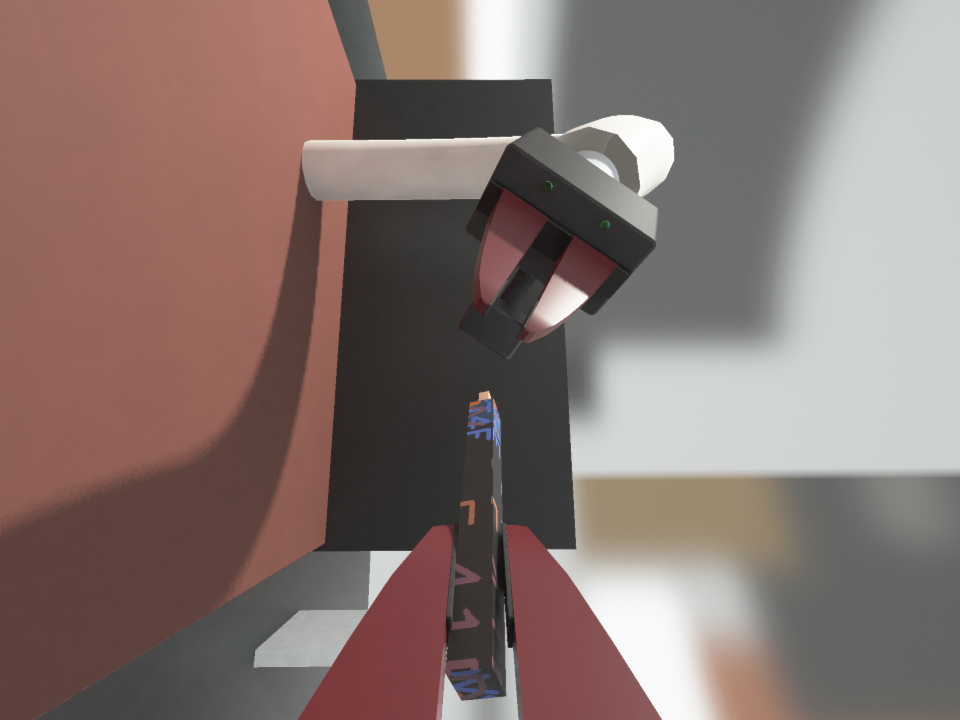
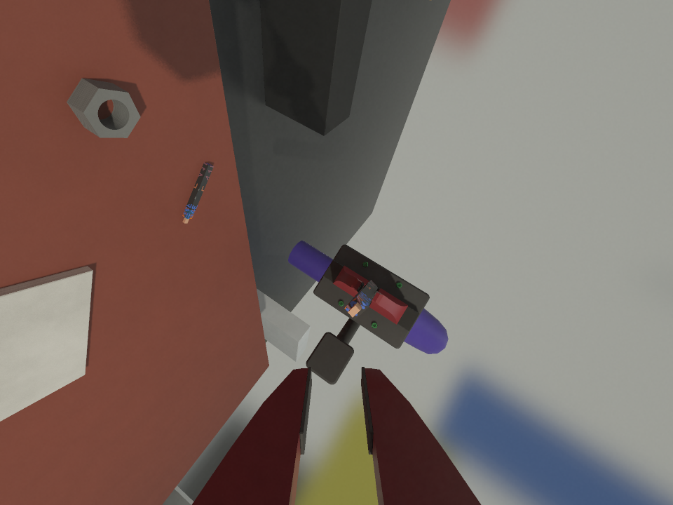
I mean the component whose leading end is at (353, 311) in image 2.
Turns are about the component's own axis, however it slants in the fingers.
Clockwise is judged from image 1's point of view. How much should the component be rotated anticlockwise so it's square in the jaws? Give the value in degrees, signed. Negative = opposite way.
-16
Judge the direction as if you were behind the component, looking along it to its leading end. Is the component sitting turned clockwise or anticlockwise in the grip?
anticlockwise
